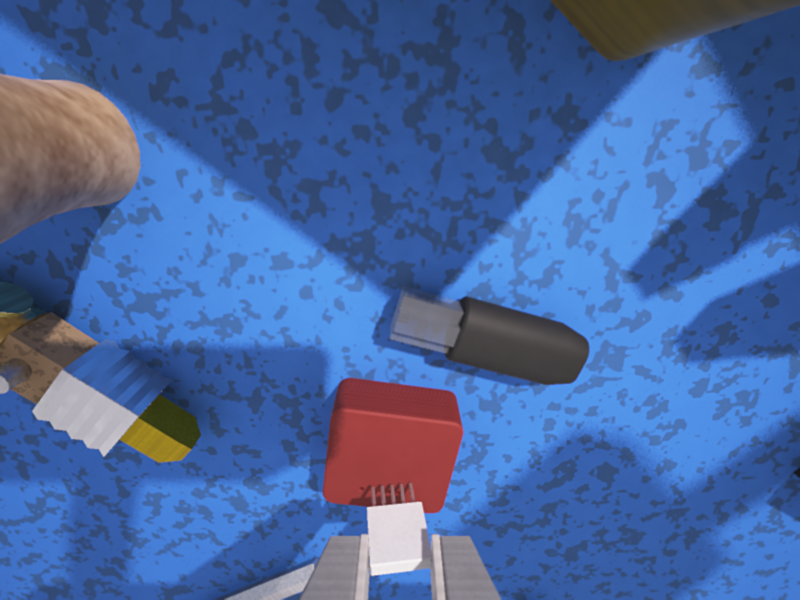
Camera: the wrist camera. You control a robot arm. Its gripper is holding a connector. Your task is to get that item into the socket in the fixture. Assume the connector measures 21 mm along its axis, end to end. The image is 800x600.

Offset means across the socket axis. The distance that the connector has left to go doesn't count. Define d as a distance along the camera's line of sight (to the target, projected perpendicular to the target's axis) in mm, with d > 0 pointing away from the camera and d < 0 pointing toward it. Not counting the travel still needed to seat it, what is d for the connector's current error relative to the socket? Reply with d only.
-3.4
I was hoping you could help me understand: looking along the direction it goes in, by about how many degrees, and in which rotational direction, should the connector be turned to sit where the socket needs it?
9° clockwise
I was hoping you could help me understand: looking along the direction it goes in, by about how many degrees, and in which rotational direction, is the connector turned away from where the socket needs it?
9° counterclockwise
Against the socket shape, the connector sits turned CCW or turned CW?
CCW
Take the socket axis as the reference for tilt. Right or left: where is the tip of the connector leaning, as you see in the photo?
left
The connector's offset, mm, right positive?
3.1 mm
